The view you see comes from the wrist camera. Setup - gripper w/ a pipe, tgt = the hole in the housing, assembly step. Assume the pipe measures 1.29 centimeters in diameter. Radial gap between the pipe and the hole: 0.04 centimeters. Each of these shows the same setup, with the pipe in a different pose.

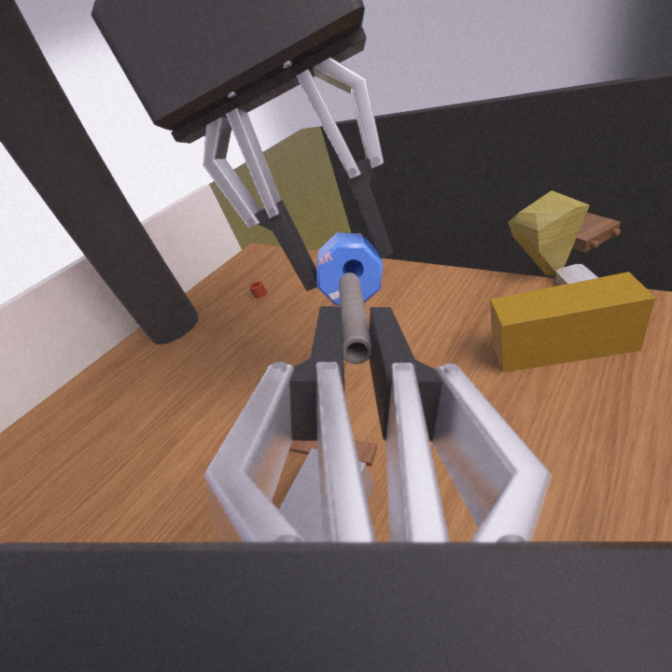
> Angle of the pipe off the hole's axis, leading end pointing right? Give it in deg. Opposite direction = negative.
0.0
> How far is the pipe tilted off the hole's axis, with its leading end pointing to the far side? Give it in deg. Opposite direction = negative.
0.0
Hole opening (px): (353, 269)
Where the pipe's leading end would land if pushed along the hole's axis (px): (348, 275)

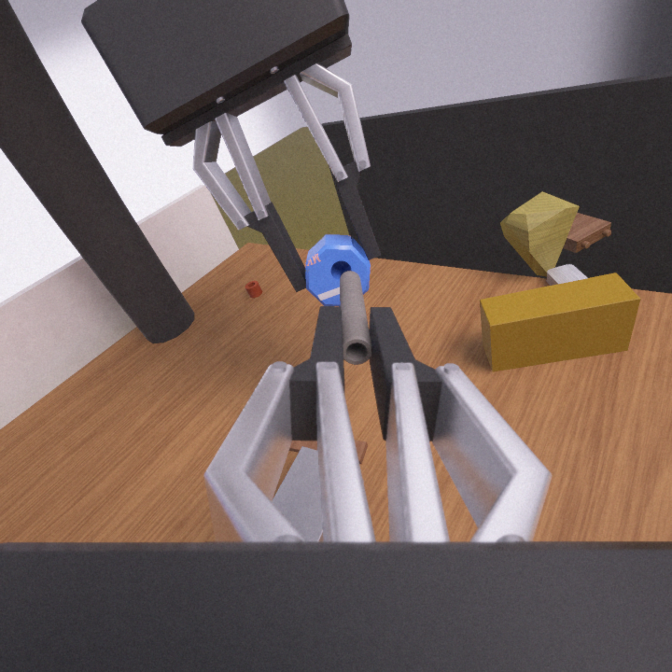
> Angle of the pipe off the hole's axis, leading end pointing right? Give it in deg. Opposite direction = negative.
0.4
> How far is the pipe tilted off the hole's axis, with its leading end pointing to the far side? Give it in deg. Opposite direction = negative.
-0.8
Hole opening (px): (341, 271)
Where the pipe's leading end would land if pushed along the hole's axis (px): (348, 271)

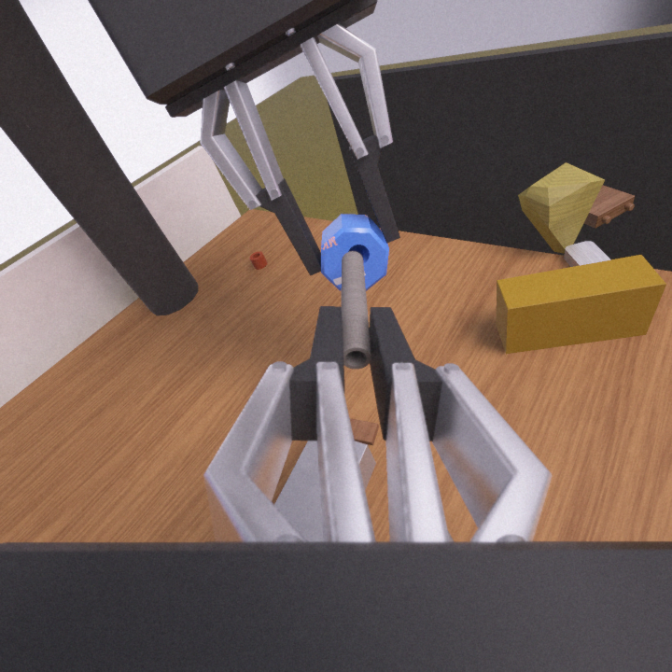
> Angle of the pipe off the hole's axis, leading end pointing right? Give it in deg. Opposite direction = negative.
2.1
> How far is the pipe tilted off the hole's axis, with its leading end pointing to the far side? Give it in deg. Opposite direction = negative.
-5.9
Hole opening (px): (358, 255)
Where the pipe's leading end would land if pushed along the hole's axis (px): (351, 253)

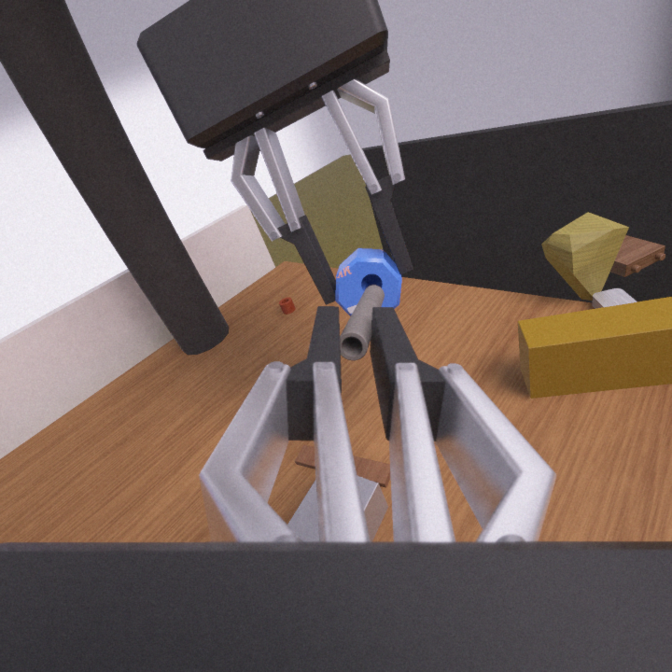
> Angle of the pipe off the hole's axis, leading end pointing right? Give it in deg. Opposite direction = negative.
6.0
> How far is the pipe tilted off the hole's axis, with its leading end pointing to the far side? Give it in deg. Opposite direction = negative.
3.3
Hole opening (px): (371, 284)
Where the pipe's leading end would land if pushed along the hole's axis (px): (374, 289)

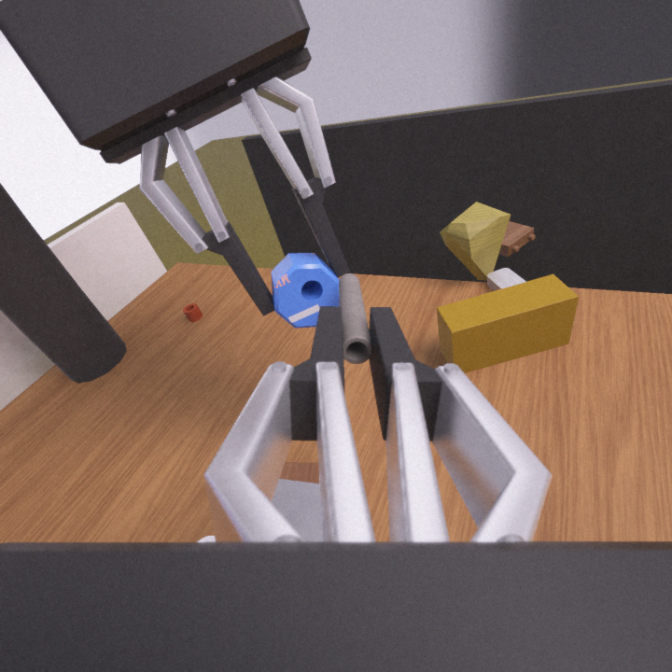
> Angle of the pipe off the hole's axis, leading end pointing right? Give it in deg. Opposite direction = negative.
11.6
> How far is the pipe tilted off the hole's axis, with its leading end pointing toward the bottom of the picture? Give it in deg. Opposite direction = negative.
-1.0
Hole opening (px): (312, 290)
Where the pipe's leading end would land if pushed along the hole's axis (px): (346, 279)

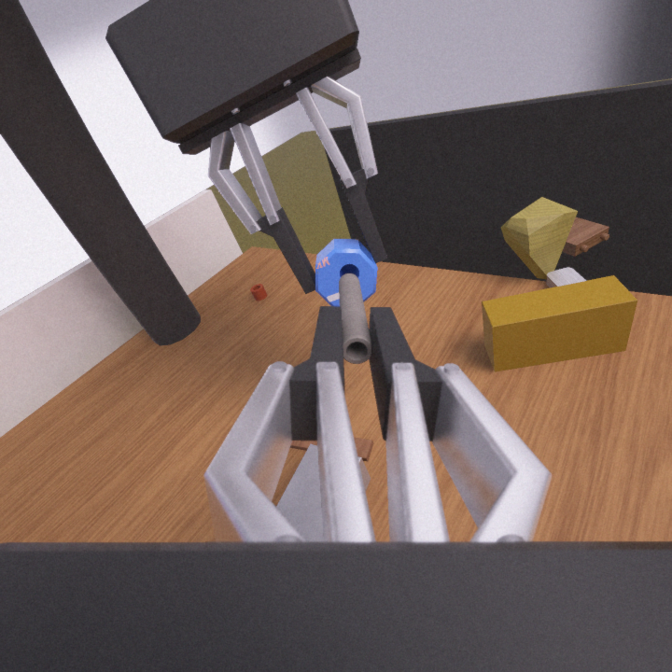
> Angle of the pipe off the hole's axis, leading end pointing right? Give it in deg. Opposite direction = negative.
0.0
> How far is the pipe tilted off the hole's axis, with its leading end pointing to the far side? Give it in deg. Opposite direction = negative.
0.0
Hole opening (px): (349, 273)
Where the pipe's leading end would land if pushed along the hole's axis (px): (347, 270)

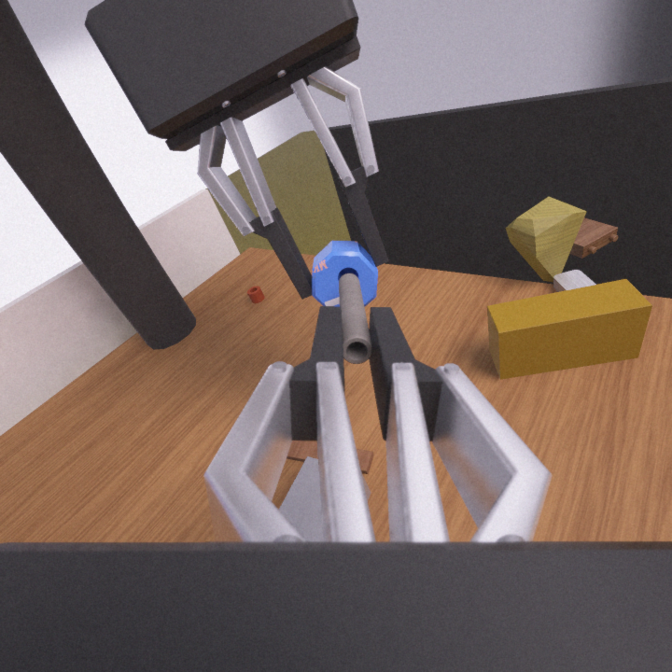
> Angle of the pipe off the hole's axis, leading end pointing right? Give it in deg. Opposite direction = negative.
0.0
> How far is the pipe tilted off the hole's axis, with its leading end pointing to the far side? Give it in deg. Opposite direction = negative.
0.0
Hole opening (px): (348, 277)
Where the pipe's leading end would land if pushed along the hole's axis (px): (348, 277)

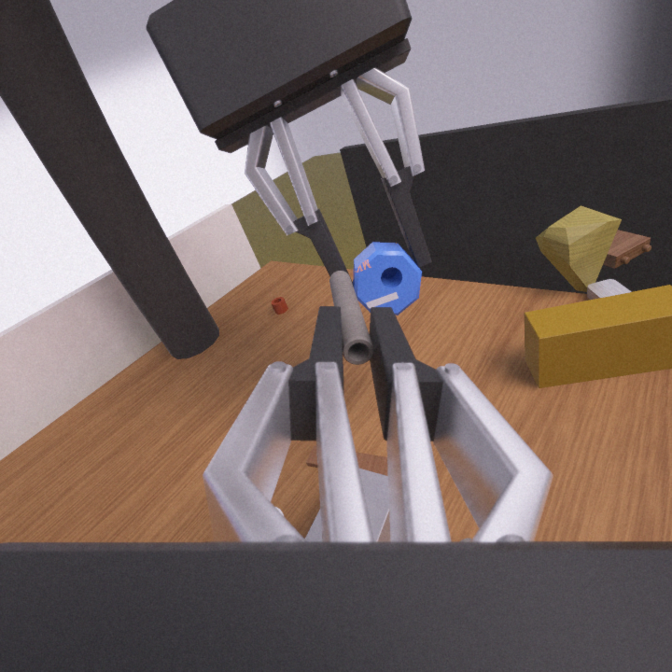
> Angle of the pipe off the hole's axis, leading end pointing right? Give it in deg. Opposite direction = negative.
-4.4
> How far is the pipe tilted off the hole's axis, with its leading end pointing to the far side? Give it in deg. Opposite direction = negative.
-5.8
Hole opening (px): (391, 277)
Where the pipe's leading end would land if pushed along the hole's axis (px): (340, 276)
